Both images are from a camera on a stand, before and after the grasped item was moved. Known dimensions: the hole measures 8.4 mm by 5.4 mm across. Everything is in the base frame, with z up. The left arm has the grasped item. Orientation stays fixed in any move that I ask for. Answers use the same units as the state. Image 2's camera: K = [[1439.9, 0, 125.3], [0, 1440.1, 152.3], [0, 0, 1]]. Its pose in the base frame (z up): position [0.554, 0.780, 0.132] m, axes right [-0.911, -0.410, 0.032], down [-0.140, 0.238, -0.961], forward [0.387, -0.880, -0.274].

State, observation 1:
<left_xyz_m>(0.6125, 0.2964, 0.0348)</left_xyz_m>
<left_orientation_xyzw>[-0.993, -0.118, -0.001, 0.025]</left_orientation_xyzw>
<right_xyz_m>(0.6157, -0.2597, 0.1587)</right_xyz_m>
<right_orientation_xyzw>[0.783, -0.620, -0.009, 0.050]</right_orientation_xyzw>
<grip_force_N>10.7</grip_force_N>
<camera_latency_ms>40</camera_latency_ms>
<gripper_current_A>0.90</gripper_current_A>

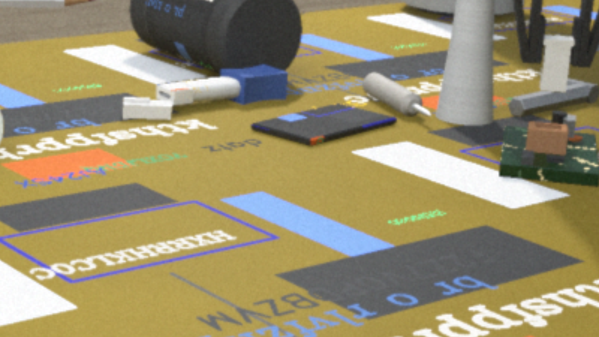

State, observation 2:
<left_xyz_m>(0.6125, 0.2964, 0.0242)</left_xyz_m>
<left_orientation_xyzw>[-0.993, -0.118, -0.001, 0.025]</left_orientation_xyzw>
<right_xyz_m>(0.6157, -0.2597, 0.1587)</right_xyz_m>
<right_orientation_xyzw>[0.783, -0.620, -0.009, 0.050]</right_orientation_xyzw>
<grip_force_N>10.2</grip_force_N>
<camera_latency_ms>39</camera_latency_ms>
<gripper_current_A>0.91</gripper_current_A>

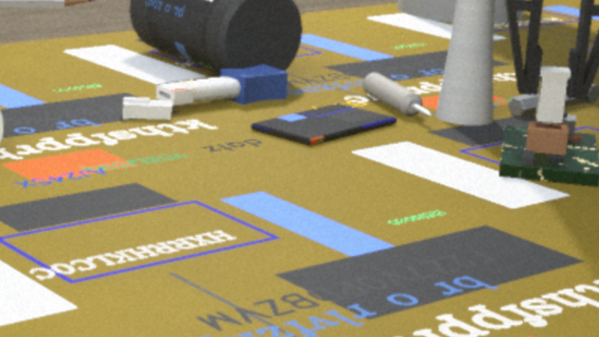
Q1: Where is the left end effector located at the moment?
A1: (0.6125, 0.2964, 0.0242)
